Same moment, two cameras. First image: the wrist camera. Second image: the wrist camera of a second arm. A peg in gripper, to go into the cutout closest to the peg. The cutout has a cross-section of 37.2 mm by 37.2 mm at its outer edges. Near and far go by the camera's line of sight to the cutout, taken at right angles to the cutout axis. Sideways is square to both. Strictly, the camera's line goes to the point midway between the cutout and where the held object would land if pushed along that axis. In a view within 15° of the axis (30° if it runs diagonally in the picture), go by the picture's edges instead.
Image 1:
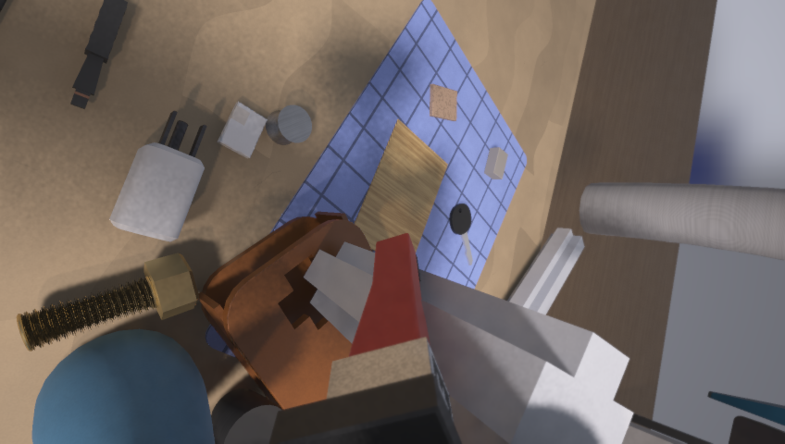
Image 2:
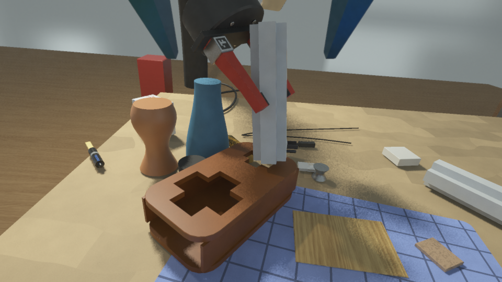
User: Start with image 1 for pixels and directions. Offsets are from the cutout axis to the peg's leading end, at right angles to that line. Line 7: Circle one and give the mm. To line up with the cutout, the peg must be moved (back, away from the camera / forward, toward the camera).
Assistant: Forward, toward the camera, 8 mm

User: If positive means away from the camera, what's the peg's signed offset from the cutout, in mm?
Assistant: +8 mm

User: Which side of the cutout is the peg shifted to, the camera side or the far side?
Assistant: The far side, 8 mm.

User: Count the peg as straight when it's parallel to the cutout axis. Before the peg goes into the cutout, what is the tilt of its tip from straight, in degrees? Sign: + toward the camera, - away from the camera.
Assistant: -12°

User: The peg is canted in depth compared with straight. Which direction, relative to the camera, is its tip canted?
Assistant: Away from the camera

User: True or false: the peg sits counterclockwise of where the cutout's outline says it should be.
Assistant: True.

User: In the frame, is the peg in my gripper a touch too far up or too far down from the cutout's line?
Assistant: up

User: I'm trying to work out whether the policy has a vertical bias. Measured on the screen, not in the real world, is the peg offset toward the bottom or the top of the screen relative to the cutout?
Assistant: Top

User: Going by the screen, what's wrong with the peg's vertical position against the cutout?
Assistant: It's high

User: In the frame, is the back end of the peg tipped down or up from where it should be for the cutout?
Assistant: down

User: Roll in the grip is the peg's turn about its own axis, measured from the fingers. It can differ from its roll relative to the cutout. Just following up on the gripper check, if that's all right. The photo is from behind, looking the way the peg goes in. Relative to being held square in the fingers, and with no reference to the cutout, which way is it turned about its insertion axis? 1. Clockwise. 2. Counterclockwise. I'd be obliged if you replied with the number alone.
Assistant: 2

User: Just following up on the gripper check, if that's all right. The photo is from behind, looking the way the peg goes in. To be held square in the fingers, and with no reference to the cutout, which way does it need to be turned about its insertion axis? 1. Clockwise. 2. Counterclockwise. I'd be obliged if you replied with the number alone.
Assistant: 1
